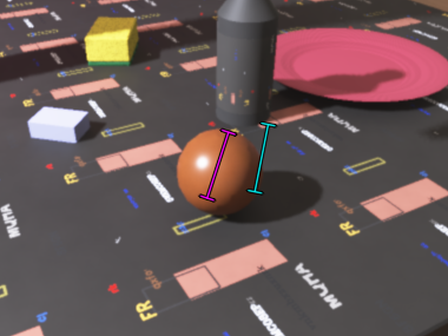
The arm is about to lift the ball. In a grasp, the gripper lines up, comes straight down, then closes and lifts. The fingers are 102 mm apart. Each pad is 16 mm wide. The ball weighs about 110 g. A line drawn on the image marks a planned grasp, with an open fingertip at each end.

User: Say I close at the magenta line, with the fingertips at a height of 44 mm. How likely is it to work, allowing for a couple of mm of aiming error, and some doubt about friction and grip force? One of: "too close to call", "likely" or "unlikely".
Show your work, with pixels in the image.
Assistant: Open fingertips: [207, 198] and [228, 132]
Way in: clear.
The fingers overlap it by 27 mm from their tips.
Width at the pads: 68 mm
Once gripped, the pads press on it about 10° from head-on.
Weight: about 110 g
Center of mass: [219, 172], 2 mm horizontally from the middle of where it's gripped
The pads can hold that.
Answer: likely
